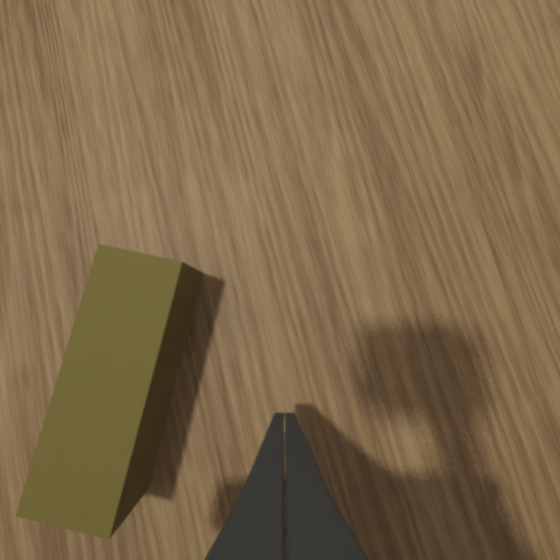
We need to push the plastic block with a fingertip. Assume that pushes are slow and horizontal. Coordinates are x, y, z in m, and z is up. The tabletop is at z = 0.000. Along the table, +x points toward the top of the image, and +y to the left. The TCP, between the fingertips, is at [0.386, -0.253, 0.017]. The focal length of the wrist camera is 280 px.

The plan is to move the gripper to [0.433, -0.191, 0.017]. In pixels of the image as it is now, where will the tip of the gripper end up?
[95, 265]

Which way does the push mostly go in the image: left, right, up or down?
left

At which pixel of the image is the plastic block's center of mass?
[125, 374]

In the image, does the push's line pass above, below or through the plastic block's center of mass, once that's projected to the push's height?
Above it

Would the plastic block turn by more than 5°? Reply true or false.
true
